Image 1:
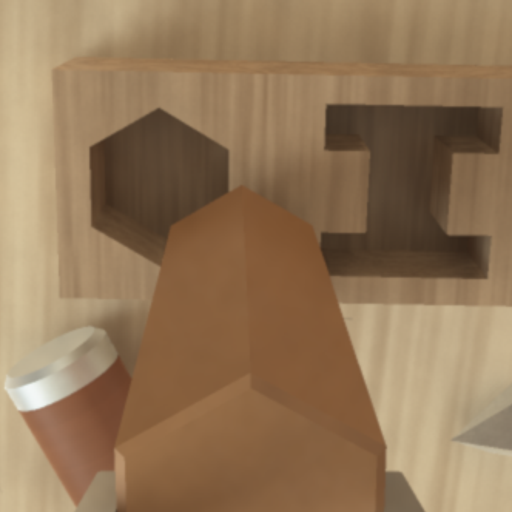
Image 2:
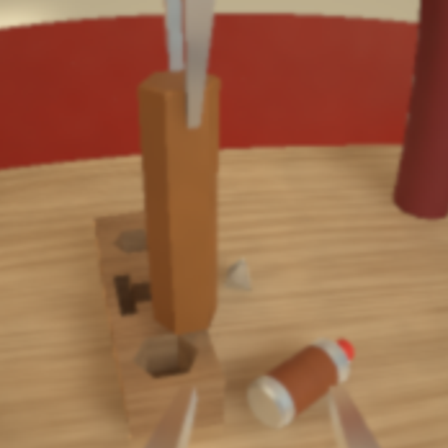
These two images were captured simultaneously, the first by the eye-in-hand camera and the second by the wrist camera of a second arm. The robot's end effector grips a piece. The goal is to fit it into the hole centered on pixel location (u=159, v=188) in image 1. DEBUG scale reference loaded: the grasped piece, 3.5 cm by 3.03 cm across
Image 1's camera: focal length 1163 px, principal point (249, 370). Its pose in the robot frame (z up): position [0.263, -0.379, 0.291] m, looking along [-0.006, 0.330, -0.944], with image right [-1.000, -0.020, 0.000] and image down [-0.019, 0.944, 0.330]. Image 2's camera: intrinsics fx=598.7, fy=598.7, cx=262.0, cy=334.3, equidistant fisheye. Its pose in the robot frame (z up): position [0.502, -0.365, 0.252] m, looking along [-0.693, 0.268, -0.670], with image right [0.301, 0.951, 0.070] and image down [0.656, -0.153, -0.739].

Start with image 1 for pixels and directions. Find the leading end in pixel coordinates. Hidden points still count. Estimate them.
(241, 264)
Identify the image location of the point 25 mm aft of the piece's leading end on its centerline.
(242, 293)
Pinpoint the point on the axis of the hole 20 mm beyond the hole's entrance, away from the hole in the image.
(152, 206)
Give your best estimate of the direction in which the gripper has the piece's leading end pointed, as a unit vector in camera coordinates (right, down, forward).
[-0.01, -0.31, 0.95]
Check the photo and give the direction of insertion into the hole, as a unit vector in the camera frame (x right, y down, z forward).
[0.00, -0.33, 0.94]
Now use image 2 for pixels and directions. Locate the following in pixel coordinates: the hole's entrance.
(166, 355)
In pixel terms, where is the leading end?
(185, 315)
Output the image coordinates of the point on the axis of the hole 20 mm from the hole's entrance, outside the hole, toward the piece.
(164, 326)
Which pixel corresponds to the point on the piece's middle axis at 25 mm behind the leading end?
(184, 277)
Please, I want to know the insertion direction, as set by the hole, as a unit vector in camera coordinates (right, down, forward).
[-0.07, 0.74, 0.67]
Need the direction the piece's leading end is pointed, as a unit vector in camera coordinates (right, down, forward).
[-0.05, 0.75, 0.66]
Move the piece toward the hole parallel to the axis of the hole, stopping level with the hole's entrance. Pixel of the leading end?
(186, 327)
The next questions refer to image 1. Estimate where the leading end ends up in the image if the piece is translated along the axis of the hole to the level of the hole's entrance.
(242, 254)
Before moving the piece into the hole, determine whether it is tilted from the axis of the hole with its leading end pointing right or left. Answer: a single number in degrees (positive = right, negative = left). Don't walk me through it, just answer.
-1
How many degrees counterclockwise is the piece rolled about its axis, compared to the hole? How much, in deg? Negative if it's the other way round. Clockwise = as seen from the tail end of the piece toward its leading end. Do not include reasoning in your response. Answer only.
1
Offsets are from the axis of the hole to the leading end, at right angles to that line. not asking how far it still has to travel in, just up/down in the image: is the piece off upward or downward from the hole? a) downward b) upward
a
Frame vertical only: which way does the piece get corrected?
Toward the top
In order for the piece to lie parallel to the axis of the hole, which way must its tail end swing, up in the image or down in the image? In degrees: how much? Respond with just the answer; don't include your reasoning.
down, 1°
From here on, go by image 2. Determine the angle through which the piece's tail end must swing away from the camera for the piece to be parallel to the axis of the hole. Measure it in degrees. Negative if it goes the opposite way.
-1
